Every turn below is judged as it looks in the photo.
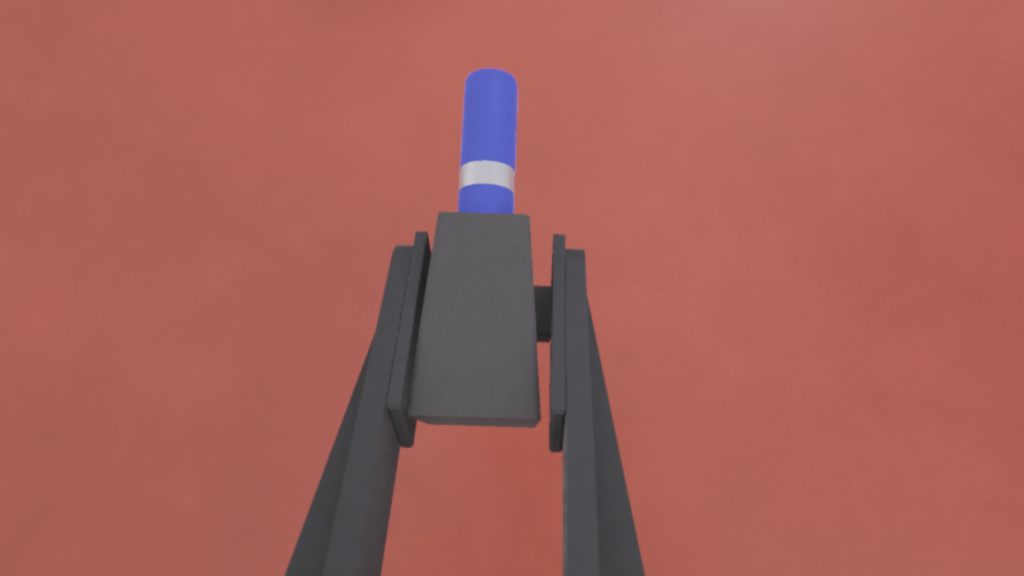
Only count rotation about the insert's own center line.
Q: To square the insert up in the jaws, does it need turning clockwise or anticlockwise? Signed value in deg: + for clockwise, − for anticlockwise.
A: -2
